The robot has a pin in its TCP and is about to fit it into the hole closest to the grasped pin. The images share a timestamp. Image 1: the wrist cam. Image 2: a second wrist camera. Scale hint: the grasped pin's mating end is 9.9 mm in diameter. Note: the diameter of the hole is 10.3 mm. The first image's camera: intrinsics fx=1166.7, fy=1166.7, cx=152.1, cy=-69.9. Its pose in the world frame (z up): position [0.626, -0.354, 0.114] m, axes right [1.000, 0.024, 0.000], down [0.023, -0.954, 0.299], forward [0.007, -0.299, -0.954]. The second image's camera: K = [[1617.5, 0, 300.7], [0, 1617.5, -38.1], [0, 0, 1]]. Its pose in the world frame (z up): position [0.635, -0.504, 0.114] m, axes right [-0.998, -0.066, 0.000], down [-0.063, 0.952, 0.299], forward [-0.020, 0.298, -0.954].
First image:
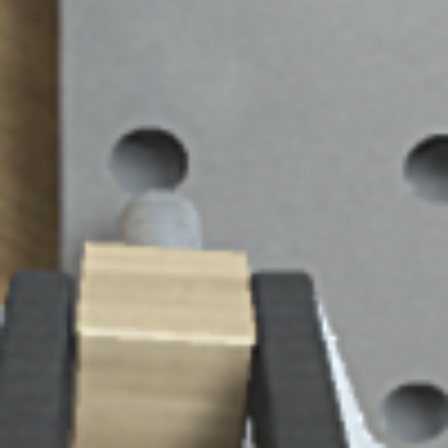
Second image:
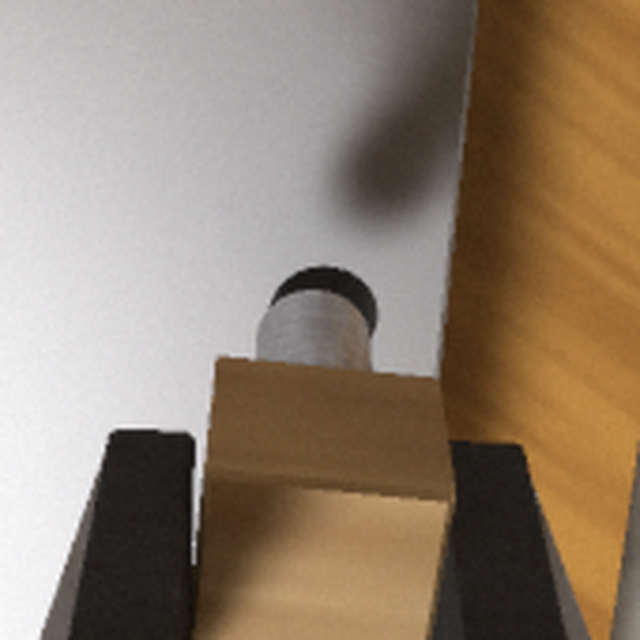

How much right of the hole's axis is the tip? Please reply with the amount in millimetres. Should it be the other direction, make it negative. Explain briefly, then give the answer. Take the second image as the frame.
Tip at (313, 336), hole at (323, 315)
Gap along the axis ≈ 9.3 mm
Pushed straight in, it lands at (312, 284)
Its miss has a component of 10.6 px left
Scale that way ≈ 10.71 px/mm
Offset = 10.6 / 10.71 = 1.0 mm
=> -1.0
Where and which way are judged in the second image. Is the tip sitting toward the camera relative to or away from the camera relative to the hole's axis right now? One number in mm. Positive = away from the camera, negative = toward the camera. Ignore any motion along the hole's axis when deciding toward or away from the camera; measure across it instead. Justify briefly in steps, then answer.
The second image: tip at (313, 336), hole at (323, 315)
The first image: tip at (158, 222), hole at (149, 163)
Let g be the gap along the axis, d the offset away from the second image's camera, and s the offset to the right in the second image
s ≈ -1.0 mm
In the second image it looks 1.8 mm out along the axis: 0.5 g + 0.87 d + 0.01 s = 1.8
In the first image it looks 7.2 mm out along the axis: 0.48 g - 0.88 d + 0.06 s = 7.2
Solving: g = 9.2 mm, d = -3.2 mm
=> -3.2
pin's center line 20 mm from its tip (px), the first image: (159, 324)
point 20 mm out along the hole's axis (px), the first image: (148, 249)
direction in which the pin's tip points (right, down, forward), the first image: [0.00, -0.30, 0.95]
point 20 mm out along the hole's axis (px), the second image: (326, 438)
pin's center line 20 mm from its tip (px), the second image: (314, 473)
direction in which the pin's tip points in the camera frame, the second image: [0.00, -0.30, 0.95]
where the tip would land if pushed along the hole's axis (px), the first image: (158, 184)
